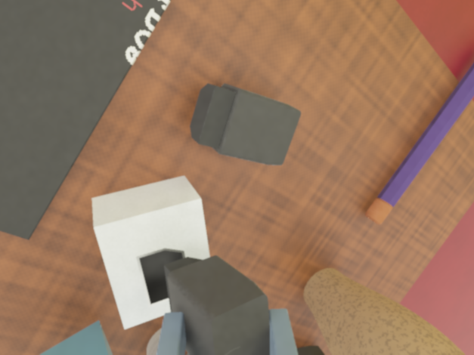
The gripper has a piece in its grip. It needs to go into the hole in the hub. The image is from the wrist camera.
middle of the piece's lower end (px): (186, 284)
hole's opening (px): (165, 275)
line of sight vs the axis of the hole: 38.2°
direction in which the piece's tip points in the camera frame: [-0.53, -0.16, 0.83]
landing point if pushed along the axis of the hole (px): (180, 270)
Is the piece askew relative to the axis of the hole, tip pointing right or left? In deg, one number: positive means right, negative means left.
-12.3
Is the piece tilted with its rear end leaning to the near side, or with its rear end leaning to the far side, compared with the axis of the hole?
near side
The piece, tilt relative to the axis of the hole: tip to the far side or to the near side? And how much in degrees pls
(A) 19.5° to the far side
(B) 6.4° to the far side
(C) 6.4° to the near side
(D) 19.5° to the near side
B
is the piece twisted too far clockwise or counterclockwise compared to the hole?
clockwise
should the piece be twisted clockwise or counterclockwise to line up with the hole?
counterclockwise
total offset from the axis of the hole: 5.7 mm
